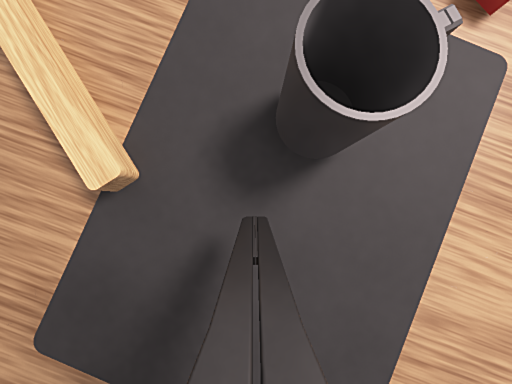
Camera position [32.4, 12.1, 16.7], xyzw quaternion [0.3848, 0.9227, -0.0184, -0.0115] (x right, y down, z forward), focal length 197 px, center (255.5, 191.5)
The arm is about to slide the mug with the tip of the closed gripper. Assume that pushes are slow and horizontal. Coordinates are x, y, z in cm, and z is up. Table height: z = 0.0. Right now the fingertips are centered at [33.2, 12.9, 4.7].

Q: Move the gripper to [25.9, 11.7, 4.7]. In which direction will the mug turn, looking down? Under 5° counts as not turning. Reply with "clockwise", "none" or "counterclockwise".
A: none
